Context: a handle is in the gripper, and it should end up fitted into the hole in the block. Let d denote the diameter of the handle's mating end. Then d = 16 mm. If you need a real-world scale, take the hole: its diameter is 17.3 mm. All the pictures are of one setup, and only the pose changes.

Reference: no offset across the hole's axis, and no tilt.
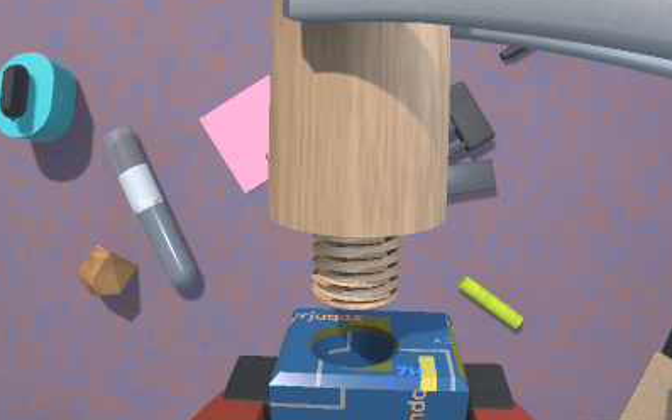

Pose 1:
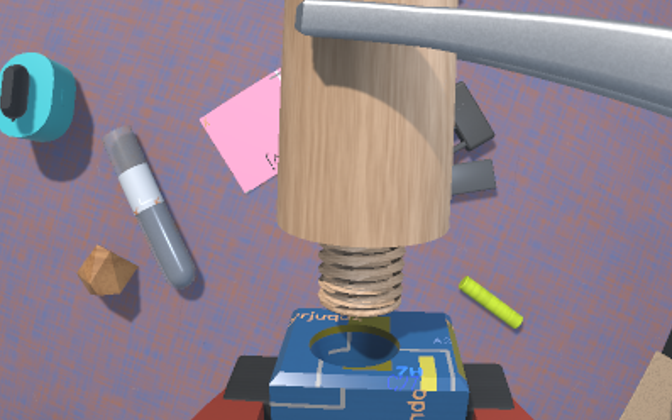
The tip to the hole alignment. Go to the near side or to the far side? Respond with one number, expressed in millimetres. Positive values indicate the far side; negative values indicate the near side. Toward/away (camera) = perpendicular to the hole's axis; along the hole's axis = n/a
-2.4
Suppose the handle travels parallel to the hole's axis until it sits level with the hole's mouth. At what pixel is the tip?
(359, 338)

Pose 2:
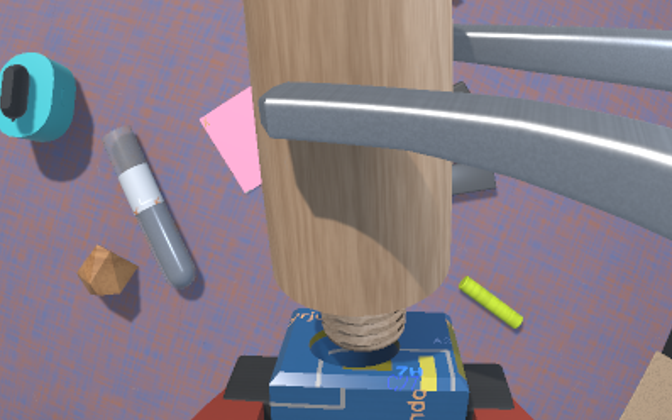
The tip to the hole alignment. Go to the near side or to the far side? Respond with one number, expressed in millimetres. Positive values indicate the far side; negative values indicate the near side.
-1.3
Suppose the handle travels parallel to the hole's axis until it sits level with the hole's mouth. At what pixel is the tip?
(363, 341)

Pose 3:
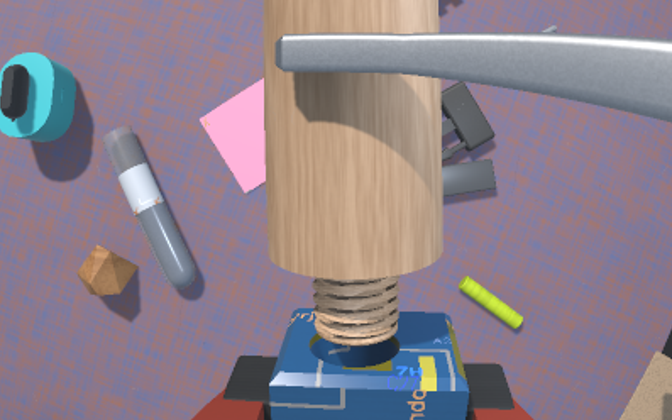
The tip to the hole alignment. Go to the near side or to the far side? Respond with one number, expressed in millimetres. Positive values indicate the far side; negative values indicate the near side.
0.1
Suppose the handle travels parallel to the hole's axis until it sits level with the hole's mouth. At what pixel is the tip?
(356, 344)

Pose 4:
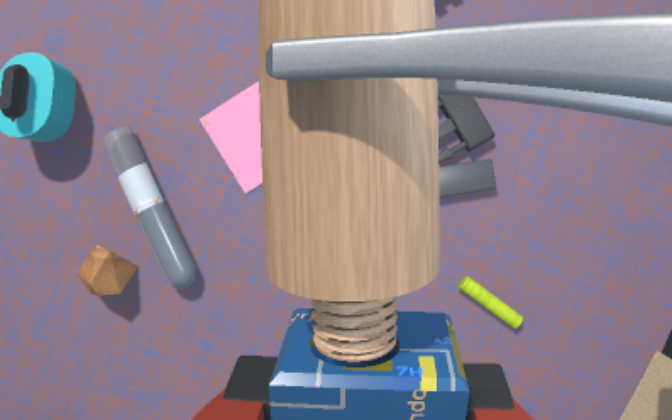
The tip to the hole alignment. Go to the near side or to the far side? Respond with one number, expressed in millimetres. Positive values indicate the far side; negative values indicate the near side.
0.1
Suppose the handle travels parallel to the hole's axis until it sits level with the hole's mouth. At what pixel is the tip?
(355, 344)
